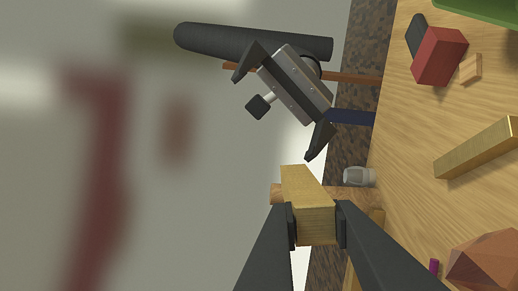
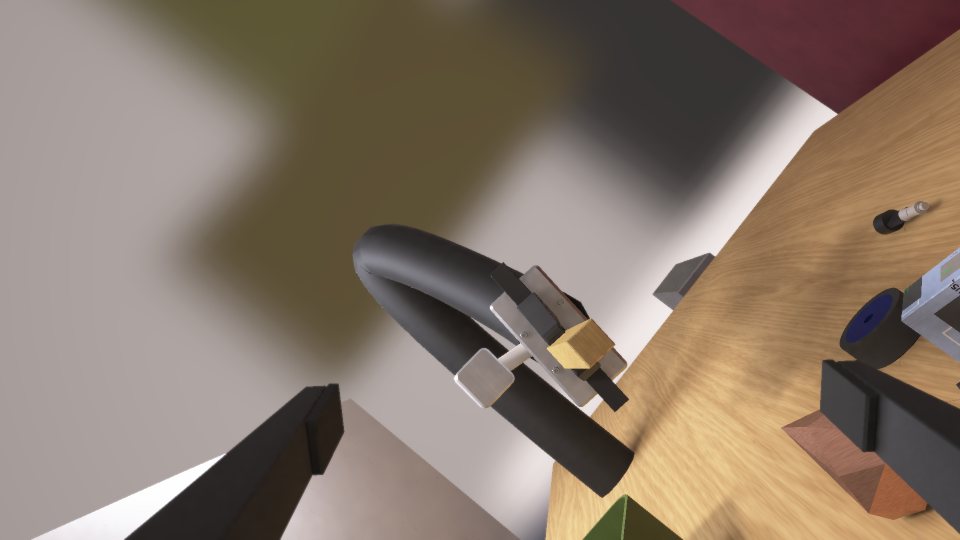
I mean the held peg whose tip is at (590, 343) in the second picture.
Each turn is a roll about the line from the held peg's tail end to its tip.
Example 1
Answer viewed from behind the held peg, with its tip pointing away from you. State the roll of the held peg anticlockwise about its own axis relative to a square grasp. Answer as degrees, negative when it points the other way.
0
